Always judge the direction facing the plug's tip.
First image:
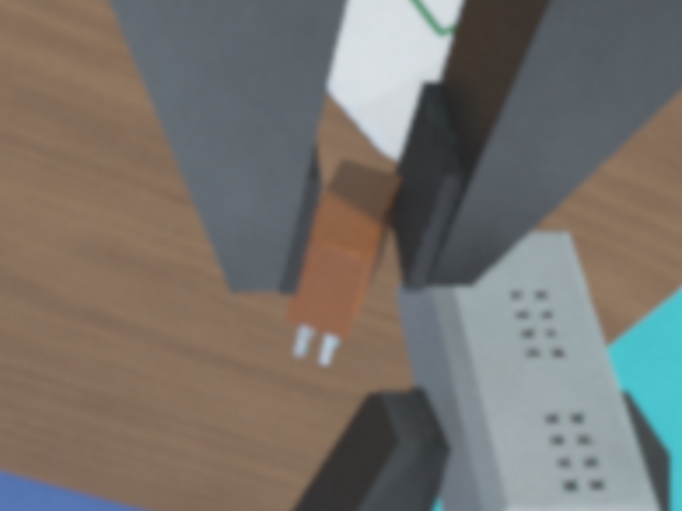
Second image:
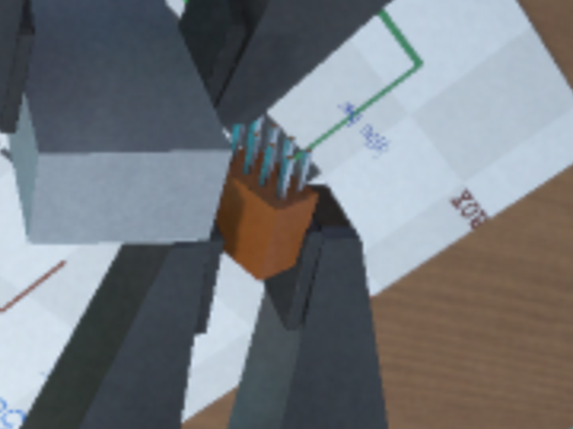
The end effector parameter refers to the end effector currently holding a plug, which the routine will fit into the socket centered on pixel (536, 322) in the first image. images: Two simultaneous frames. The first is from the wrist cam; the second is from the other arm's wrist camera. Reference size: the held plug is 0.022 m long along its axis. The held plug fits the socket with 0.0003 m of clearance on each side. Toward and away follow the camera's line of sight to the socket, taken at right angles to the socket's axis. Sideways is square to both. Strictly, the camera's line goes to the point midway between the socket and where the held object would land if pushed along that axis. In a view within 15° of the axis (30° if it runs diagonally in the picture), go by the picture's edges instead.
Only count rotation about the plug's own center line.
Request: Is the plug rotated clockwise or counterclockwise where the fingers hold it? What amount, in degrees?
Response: Counterclockwise, 26°
